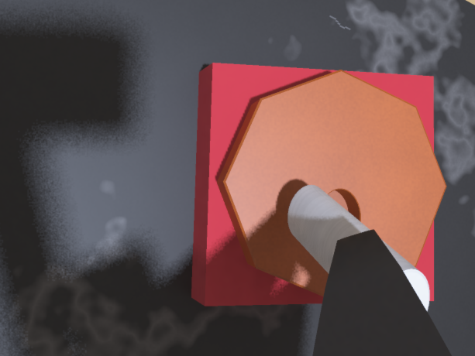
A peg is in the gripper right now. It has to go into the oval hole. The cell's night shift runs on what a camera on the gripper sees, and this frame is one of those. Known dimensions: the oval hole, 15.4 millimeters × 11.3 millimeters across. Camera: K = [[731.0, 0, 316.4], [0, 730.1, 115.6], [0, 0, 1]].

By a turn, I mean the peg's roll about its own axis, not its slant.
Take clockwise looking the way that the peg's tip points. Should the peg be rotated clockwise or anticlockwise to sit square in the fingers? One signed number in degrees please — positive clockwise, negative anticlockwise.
-28
